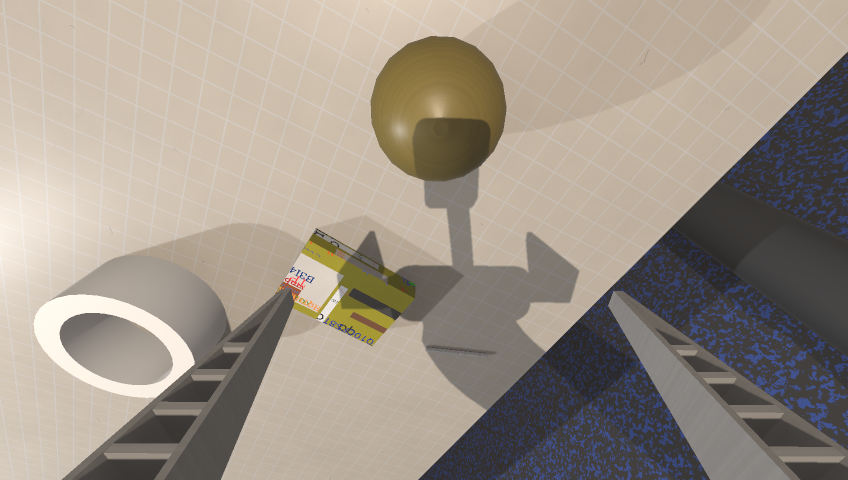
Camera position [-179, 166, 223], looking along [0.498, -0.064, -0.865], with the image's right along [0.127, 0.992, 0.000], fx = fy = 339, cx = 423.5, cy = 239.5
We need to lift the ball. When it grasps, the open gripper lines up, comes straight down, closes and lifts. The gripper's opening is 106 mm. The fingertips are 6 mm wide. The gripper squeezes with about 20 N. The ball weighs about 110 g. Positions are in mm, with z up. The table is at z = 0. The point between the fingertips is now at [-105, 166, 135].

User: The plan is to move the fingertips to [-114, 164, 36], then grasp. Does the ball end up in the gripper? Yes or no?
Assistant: No
